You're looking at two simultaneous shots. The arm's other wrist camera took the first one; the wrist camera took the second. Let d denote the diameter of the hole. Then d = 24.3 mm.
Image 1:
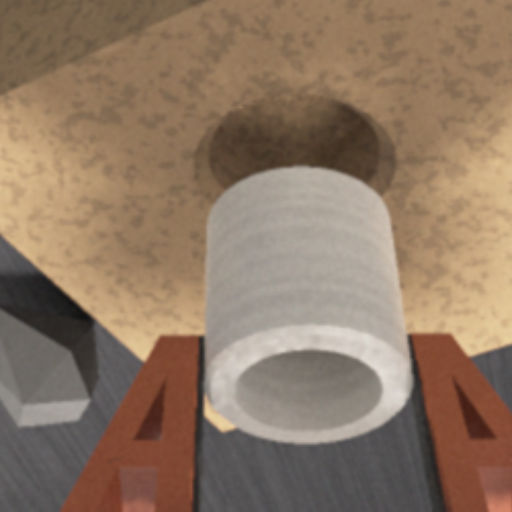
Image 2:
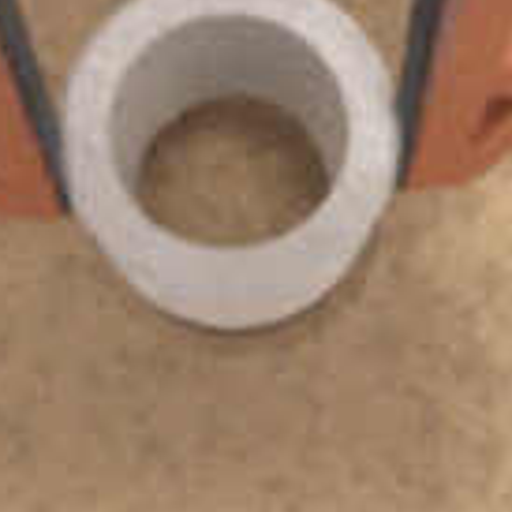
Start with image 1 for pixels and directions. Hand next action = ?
It's lined up and straight, so push it straight in.
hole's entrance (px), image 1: x=294, y=167
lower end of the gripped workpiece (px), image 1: x=298, y=228
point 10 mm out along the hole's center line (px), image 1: x=298, y=224
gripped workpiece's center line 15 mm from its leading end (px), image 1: x=304, y=328
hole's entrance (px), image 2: x=235, y=208
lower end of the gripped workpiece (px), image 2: x=233, y=188
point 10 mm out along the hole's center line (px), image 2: x=233, y=189
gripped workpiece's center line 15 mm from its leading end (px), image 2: x=230, y=152
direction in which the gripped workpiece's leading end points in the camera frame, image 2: [0.03, 0.25, 0.97]
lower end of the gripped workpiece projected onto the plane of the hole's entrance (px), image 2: x=234, y=209
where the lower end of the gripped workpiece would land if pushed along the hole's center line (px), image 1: x=294, y=167
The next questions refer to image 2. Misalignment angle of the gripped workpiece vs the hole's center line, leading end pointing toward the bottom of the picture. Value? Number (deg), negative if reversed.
0
